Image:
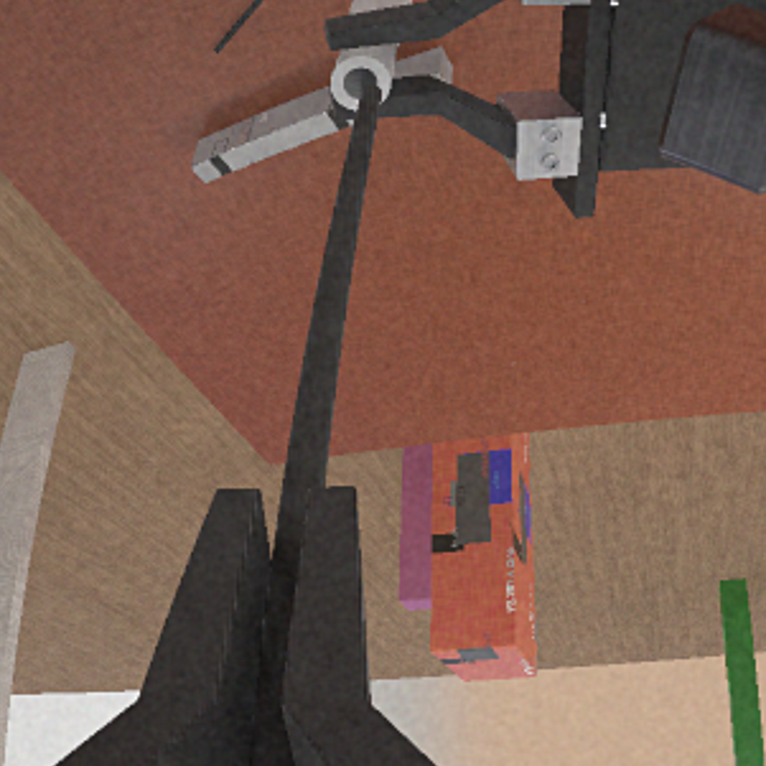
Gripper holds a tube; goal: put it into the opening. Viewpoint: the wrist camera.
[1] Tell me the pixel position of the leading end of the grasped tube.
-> (371, 94)
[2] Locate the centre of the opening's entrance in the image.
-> (360, 83)
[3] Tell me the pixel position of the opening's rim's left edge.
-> (343, 80)
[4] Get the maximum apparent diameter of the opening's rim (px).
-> 35 px
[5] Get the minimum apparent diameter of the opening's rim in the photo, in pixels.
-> 31 px
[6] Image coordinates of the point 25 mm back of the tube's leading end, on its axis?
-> (362, 135)
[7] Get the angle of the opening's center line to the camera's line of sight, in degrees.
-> 19°
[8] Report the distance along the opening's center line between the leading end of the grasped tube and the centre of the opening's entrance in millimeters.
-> 7 mm
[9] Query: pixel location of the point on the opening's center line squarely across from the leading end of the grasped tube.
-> (357, 93)
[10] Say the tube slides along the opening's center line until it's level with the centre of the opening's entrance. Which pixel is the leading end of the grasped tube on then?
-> (373, 84)
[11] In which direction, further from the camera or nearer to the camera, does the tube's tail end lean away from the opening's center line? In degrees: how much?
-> 0°
